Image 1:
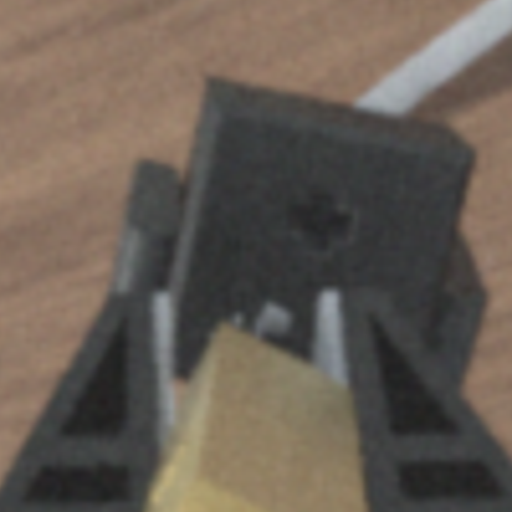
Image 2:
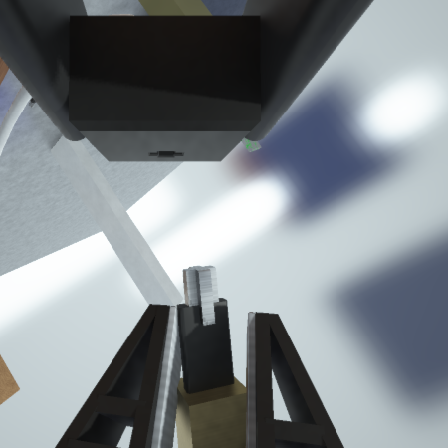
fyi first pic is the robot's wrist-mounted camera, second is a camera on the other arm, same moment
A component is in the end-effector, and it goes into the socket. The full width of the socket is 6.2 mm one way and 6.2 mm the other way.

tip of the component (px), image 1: x=263, y=335
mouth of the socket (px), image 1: x=320, y=222
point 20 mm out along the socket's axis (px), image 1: x=342, y=278
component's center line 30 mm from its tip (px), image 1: x=254, y=455
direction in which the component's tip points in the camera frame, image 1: [0.09, -0.16, 0.98]
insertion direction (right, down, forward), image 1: [0.01, -0.20, 0.98]
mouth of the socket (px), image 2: x=166, y=154
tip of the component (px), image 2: x=198, y=267
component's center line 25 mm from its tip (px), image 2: x=211, y=412
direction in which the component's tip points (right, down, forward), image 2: [-0.09, -1.00, 0.01]
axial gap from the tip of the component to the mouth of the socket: 20.8 mm
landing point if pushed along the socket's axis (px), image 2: x=198, y=148
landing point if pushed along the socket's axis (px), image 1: x=250, y=270
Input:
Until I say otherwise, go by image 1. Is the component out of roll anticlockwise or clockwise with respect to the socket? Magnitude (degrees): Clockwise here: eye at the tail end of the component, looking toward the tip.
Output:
clockwise, 15 degrees
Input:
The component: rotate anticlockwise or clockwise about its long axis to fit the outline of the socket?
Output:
anticlockwise
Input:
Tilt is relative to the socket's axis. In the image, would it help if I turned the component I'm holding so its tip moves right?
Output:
No
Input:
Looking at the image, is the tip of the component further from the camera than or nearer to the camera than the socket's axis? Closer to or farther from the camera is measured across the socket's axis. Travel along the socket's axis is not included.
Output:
further
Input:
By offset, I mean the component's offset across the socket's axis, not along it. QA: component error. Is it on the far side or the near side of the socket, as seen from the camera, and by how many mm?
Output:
Far side, 2.7 mm
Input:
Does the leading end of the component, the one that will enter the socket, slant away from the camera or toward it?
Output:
away
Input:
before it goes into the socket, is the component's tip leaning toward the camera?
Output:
no
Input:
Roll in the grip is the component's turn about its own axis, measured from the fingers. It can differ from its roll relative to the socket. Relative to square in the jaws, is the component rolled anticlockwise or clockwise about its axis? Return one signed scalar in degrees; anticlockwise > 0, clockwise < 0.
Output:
-27
